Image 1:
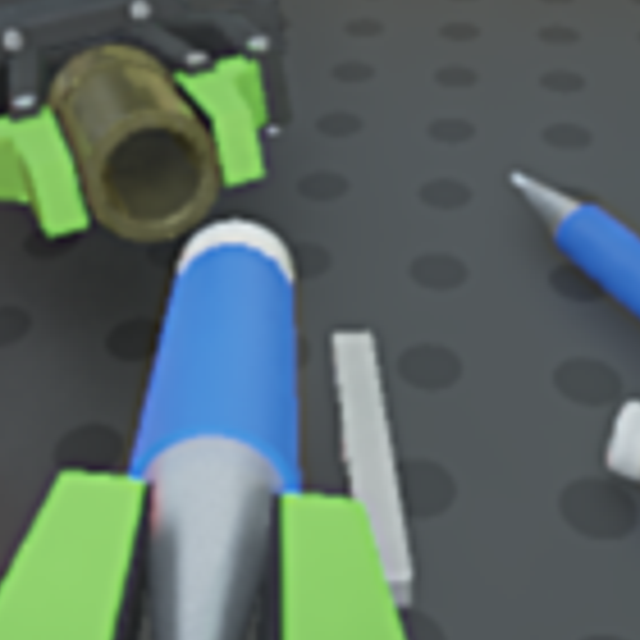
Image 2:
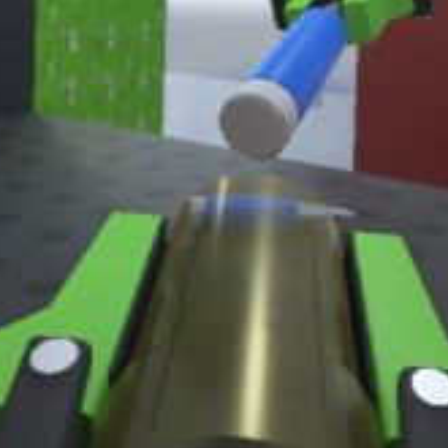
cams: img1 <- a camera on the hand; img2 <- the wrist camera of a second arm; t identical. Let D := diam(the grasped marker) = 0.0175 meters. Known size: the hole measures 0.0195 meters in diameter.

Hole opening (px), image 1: [154, 177]
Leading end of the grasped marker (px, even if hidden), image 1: [235, 273]
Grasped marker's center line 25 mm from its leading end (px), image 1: [228, 343]
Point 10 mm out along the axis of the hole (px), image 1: [165, 195]
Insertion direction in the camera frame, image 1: [-0.31, -0.30, 0.90]
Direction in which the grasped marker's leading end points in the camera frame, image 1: [0.00, -0.25, 0.97]
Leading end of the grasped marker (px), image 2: [251, 129]
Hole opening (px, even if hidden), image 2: [255, 248]
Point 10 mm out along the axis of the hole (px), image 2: [258, 214]
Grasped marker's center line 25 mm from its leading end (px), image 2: [285, 83]
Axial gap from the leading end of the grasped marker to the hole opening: 46 mm
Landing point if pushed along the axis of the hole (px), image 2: [235, 250]
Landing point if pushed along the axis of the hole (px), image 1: [171, 175]
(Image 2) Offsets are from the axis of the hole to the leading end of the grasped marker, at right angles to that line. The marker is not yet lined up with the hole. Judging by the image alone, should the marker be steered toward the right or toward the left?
Toward the right
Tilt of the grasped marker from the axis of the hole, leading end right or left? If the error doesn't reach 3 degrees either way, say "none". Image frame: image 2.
Left
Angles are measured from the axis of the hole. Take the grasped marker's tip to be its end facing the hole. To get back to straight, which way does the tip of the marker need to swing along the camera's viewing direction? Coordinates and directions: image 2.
Toward the camera
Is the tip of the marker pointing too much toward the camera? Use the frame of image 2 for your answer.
No
